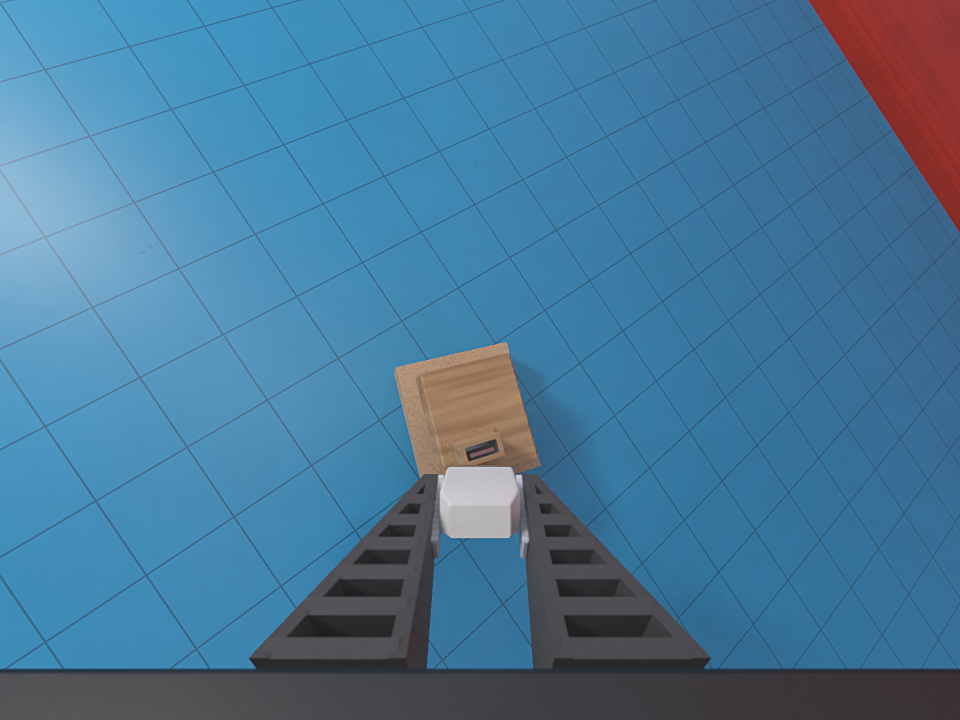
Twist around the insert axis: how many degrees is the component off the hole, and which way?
14°, clockwise

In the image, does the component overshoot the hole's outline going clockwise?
Yes.

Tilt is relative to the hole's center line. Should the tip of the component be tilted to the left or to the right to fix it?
The tip should be tilted to the left.

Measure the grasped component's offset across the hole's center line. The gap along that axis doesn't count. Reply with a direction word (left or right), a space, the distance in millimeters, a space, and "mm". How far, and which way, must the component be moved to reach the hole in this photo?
right 8 mm

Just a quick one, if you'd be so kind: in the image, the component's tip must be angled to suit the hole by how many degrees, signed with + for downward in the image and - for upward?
+9°

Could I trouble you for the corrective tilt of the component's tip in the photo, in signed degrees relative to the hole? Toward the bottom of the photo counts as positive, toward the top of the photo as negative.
+9°

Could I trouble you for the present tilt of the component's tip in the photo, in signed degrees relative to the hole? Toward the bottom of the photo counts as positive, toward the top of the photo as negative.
-9°

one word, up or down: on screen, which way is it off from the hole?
down

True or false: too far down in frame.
True
